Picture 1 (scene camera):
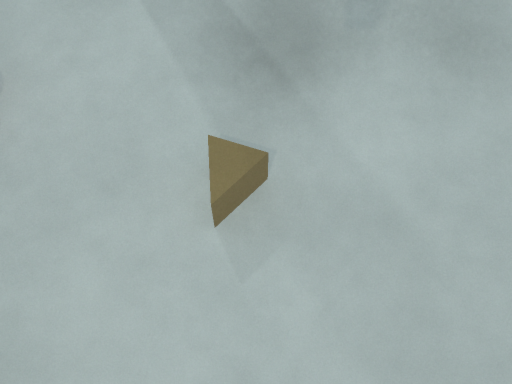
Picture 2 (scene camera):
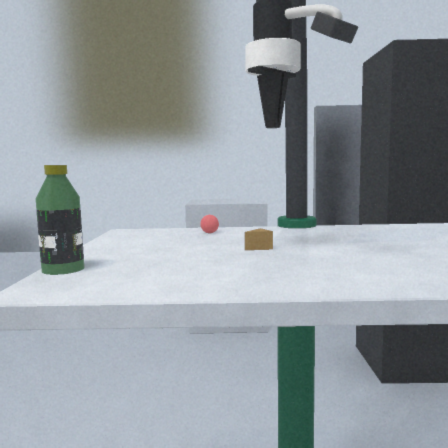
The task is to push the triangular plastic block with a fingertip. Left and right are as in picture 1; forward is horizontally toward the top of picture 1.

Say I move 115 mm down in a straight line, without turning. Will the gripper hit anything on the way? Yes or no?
No
